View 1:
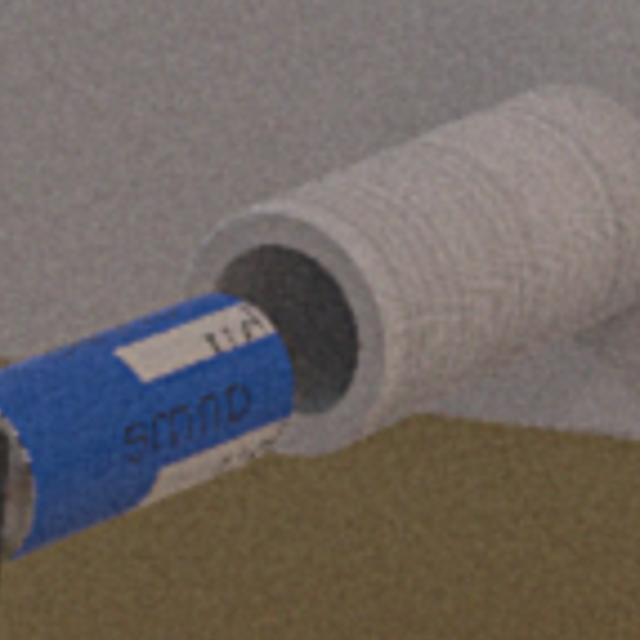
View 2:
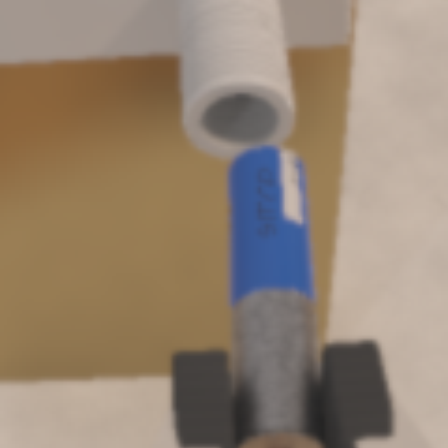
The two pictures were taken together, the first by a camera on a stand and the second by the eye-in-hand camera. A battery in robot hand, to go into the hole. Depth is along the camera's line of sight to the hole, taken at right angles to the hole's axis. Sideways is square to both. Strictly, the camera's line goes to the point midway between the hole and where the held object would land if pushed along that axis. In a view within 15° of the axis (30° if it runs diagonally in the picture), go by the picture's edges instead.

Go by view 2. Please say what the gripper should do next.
Tilt the battery's tail end 2° right, pivoting on its leading end. Move the battery 3.0 mm left. Then guide it straight in.
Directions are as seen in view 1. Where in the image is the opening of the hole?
(283, 332)
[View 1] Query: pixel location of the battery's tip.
(229, 376)
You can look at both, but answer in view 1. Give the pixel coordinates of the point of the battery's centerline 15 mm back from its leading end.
(68, 439)
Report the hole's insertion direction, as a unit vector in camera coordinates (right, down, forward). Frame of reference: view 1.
[0.47, -0.12, 0.88]
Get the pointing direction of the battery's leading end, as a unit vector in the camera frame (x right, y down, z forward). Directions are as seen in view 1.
[0.50, -0.10, 0.86]
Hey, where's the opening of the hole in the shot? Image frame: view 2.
(239, 122)
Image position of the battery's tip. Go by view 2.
(266, 171)
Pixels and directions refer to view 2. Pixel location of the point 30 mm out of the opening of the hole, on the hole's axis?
(255, 291)
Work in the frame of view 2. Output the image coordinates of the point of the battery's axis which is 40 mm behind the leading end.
(278, 424)
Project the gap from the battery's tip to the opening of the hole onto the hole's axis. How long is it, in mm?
9.9 mm
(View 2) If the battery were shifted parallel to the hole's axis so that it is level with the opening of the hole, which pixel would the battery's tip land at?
(260, 120)
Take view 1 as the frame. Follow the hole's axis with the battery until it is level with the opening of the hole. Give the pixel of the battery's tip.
(323, 333)
